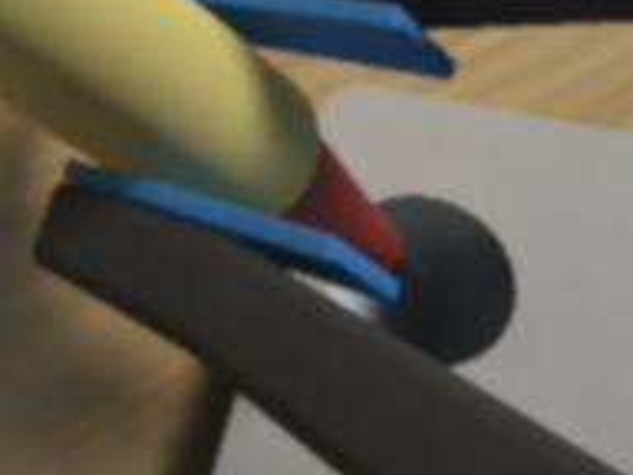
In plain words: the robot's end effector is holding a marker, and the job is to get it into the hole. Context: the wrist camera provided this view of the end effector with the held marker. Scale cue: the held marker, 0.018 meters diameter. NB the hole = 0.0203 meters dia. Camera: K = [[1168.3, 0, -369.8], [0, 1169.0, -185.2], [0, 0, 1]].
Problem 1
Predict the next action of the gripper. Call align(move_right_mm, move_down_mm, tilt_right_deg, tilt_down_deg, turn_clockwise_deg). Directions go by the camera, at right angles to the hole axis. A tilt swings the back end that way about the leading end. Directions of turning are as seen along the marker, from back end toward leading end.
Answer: align(-0.8, -0.6, 0, 0, 0)
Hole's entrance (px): [416, 278]
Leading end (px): [417, 275]
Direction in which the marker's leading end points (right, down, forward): [0.75, 0.49, 0.44]
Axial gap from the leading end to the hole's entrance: 0.0021 m
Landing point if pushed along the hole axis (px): [425, 281]
